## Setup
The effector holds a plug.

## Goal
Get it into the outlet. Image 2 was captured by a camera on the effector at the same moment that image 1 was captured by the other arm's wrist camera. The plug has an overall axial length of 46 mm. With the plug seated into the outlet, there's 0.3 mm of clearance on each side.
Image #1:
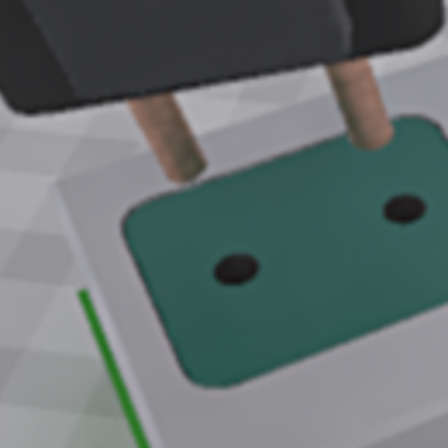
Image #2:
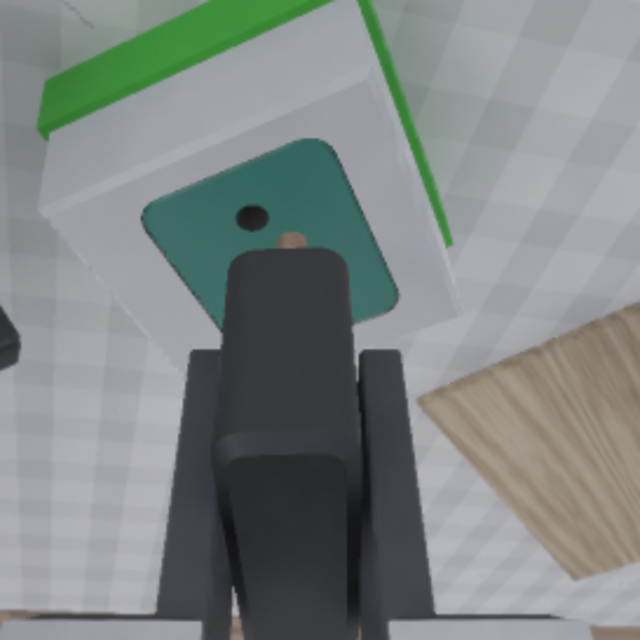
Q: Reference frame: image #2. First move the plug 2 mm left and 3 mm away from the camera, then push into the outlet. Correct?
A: Not yet. Tilt the plug's rear end 4° right and 7° away from the camera, pivoting on its leading end. Turn it 21° counterclockwise, as seen from its rear end. Then make that move, and slide it straight in.
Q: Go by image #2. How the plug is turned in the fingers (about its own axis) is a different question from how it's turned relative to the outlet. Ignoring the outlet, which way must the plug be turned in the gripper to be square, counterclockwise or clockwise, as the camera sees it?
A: It must be turned clockwise in the gripper.
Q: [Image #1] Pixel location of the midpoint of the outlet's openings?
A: [322, 238]
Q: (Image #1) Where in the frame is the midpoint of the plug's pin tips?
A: [280, 154]
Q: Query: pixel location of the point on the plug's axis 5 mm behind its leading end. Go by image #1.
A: [265, 120]
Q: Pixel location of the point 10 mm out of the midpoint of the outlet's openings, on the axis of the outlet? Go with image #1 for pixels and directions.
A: [307, 169]
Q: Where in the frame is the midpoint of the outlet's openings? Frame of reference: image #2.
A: [278, 262]
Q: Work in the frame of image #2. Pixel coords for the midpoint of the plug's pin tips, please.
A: [294, 299]
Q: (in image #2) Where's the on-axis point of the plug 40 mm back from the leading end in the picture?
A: [294, 523]
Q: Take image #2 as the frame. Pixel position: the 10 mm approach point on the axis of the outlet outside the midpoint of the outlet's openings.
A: [283, 309]
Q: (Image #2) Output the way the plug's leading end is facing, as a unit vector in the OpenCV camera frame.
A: [0.00, -0.73, 0.68]
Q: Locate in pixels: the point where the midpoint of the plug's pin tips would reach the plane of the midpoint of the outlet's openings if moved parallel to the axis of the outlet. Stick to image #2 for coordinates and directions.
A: [289, 248]
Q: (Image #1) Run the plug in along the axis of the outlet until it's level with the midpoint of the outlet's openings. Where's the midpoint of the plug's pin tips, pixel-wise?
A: [297, 229]
